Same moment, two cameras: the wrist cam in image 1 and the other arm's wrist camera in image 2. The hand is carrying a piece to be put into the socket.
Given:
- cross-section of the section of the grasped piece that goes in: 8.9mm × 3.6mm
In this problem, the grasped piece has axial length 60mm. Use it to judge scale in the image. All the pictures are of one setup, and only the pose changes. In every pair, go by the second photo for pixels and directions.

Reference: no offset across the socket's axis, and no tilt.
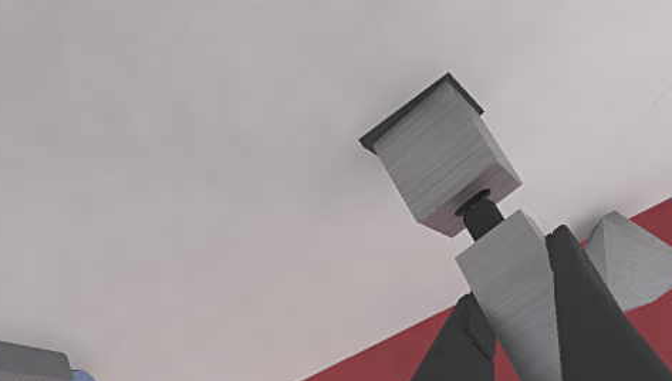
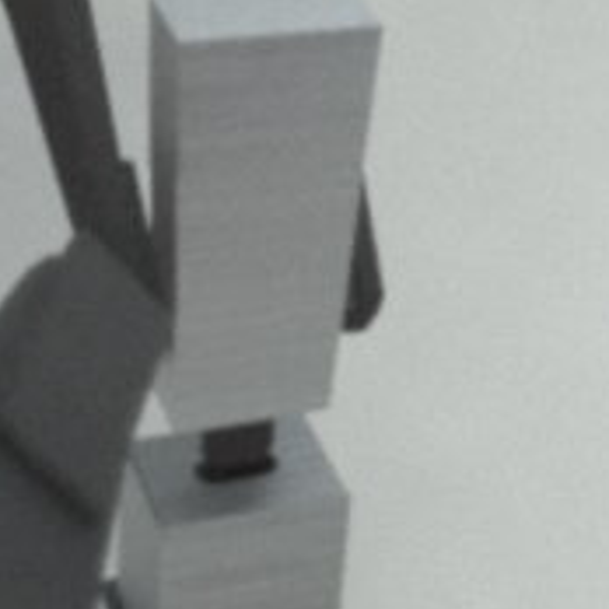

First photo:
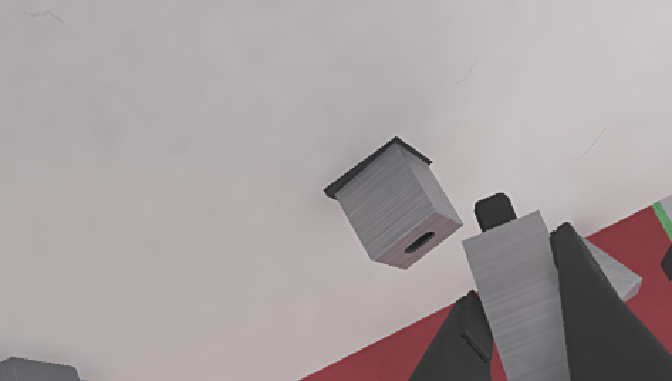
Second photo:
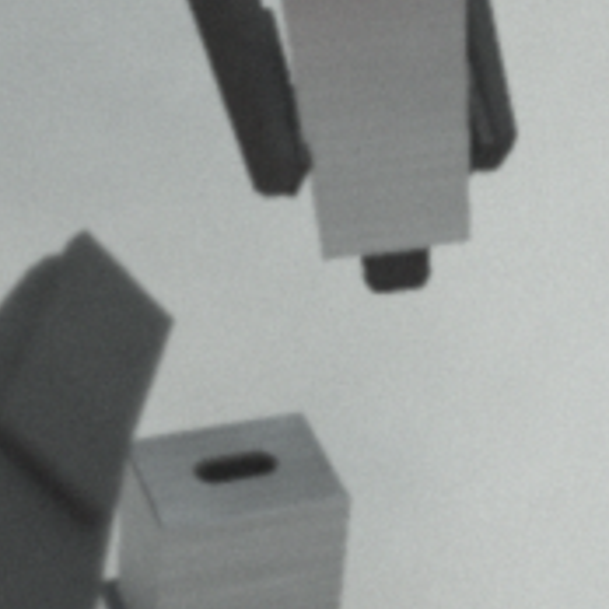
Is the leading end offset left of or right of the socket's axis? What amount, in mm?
right, 18.1 mm
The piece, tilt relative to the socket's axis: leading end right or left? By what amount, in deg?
right, 9°
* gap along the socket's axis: 10.9 mm

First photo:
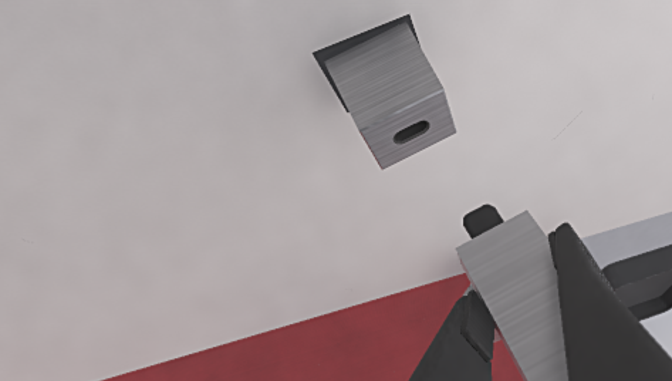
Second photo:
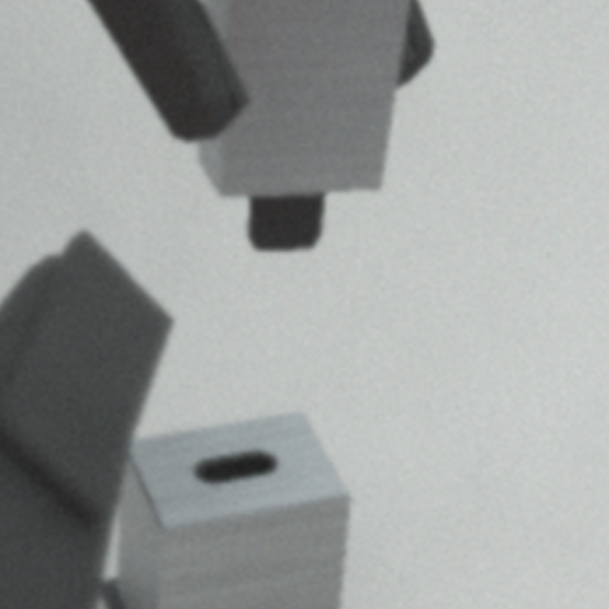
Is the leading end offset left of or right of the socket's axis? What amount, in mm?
right, 3.8 mm
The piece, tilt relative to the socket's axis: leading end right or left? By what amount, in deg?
left, 1°
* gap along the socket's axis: 29.7 mm

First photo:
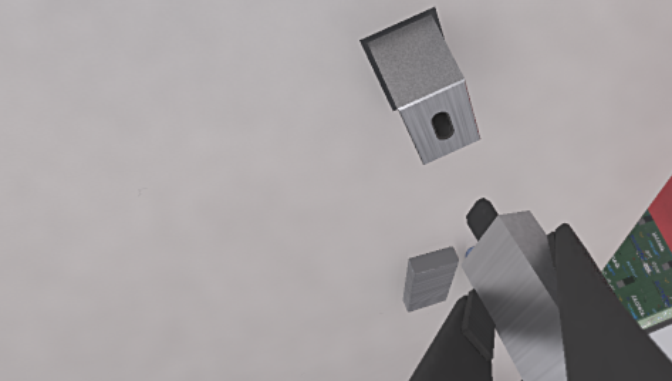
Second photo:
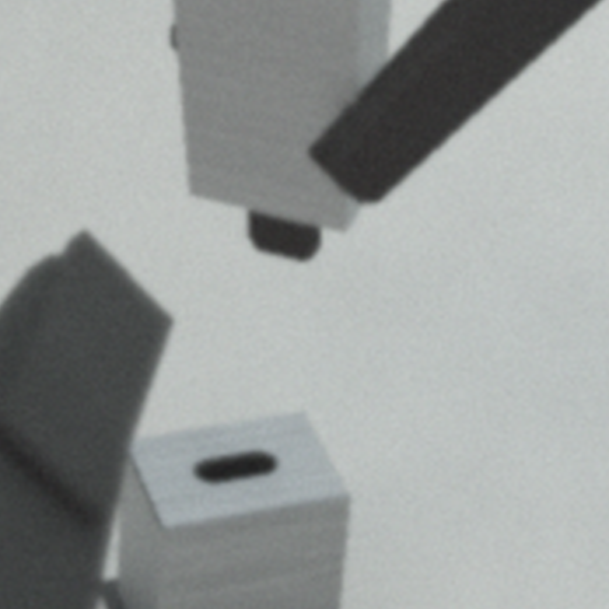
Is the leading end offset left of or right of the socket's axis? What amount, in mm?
right, 3.8 mm
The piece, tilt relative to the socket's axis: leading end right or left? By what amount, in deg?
right, 3°
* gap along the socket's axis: 29.2 mm

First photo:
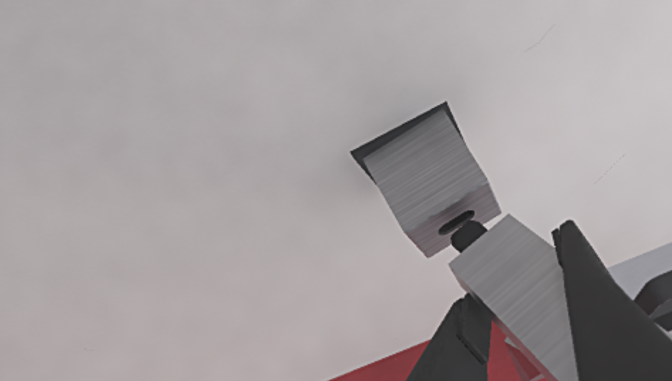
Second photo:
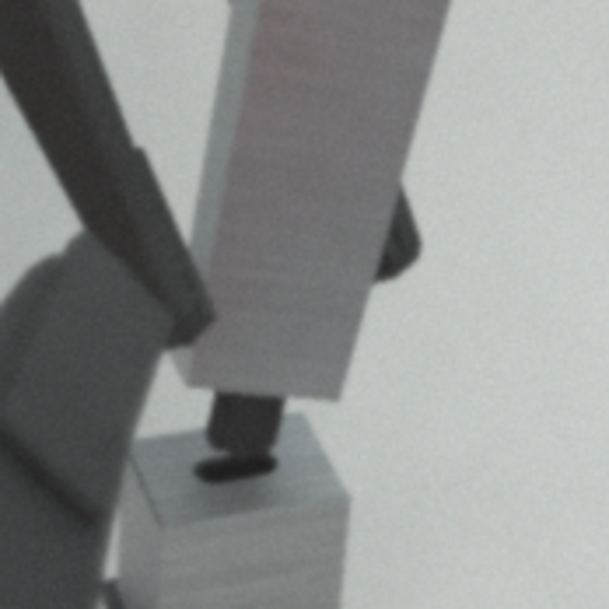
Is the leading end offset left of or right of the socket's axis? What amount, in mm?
right, 0.2 mm
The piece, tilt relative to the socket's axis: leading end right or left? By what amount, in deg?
left, 8°
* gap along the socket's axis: 2.7 mm
